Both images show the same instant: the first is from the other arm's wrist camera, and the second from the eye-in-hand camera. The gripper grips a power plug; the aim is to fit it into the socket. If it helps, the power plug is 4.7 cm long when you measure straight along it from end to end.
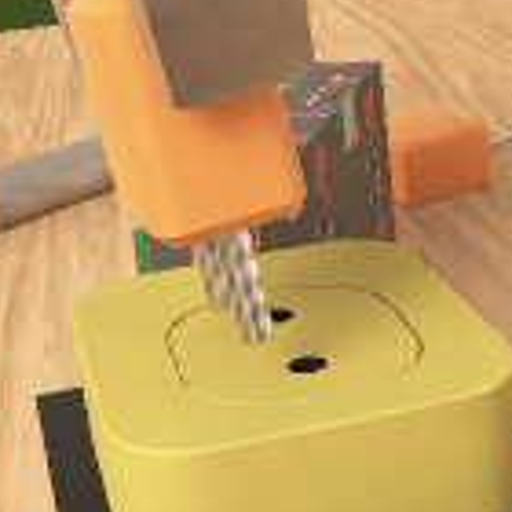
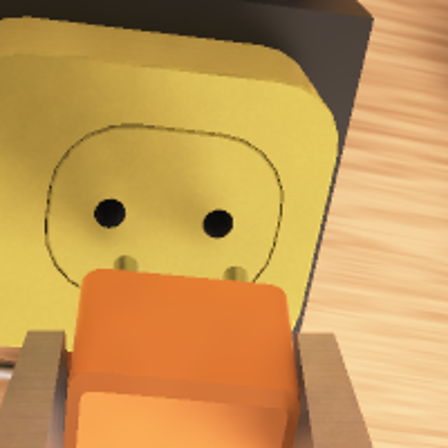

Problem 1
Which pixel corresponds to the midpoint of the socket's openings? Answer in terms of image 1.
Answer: (291, 339)

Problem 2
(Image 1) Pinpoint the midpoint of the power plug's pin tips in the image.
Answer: (242, 323)

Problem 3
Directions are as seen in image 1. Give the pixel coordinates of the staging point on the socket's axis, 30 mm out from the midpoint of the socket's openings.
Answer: (266, 129)

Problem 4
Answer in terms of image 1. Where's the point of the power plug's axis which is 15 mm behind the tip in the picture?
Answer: (213, 217)

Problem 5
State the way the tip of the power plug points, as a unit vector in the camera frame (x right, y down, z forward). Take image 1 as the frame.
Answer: [0.22, 0.93, 0.29]

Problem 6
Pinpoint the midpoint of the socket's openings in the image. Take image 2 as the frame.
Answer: (164, 218)

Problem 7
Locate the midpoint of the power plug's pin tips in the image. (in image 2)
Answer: (180, 270)

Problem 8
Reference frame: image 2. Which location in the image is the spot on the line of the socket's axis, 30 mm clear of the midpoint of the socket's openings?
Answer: (185, 299)

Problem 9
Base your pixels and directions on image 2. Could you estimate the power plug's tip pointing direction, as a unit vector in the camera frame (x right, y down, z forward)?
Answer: [0.02, -0.58, 0.82]

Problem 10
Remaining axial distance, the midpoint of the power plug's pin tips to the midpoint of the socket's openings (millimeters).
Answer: 5.1 mm

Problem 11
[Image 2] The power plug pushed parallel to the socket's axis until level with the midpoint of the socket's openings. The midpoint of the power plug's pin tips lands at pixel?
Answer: (177, 257)

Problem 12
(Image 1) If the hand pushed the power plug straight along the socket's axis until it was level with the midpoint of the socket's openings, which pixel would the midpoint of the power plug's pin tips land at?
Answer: (246, 358)

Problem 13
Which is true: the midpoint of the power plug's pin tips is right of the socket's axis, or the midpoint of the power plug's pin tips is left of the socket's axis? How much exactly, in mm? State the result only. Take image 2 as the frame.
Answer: 0.4 mm right

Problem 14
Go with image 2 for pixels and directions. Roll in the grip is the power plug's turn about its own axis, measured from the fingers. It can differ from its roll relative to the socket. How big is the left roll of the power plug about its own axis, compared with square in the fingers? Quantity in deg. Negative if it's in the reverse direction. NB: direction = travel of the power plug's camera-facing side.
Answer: -5.9

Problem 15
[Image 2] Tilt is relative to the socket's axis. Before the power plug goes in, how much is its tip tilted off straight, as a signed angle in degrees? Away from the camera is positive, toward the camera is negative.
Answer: -3.7°

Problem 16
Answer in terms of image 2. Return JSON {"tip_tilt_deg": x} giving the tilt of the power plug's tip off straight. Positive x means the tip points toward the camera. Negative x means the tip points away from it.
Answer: {"tip_tilt_deg": 3.7}

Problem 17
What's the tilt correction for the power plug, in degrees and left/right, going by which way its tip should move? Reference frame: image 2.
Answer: 8.1° left

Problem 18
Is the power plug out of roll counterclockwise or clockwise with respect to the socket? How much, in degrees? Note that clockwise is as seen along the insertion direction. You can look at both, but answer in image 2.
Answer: 3.2 degrees counterclockwise

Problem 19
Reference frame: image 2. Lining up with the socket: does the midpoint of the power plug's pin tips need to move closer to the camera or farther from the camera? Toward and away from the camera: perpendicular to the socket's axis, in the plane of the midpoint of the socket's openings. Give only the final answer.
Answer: closer

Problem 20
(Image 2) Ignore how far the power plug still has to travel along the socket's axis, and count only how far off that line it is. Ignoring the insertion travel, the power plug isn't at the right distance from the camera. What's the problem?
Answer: It's too far from the camera.
